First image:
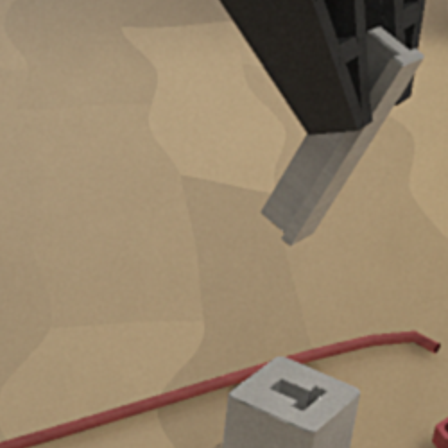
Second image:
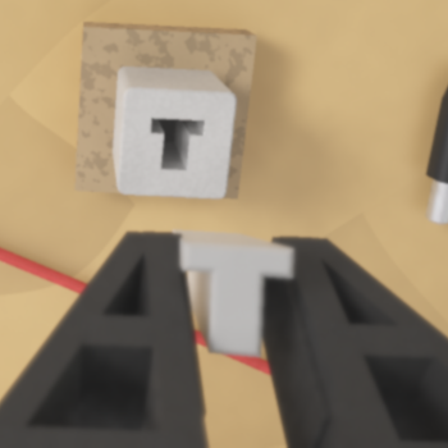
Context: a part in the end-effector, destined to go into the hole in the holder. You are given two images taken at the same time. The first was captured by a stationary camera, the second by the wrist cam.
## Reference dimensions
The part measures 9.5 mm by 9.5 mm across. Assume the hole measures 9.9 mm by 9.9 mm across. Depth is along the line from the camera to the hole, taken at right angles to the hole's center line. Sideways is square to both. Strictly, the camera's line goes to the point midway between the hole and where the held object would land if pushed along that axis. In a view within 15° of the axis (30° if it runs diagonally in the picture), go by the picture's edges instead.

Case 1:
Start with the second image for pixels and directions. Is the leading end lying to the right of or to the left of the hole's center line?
left
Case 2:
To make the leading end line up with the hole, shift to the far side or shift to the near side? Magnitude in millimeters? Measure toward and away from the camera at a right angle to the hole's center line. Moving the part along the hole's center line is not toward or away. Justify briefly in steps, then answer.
The second image: leading end at x=204, y=264, hole at x=176, y=145
The first image: leading end at x=283, y=226, hole at x=295, y=391
Let g be the gap along the axis, d the offset away from the second image's camera, and s the offset to the right in the second image
s ≈ -3.1 mm
In the second image it looks 17.4 mm out along the axis: 0.3 g + 0.95 d + 0.04 s = 17.4
In the first image it looks 31.4 mm out along the axis: 0.84 g + 0.01 d - 0.54 s = 31.4
Solving: g = 35.3 mm, d = 7.3 mm
So: 7.3 mm to the near side
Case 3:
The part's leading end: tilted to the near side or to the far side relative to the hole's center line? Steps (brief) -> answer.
Leading end at x=204, y=264
30 mm back along its center line: x=224, y=286
If it were straight, that would be at x=250, y=389
The difference has a component of 93.9 px to the near side
At about 8.55 px/mm, that's 93.9 / 8.55 = 11.0 mm
Its tail end leans asin(11.0 / 30) = 22° that way, so its leading end points to the far side
So: far side
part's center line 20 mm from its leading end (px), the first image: x=333, y=143
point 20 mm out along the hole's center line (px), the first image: x=308, y=307
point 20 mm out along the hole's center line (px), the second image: x=191, y=178
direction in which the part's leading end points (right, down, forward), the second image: [0.12, 0.09, 0.99]
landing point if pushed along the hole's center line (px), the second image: x=174, y=184
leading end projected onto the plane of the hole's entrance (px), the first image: x=262, y=378
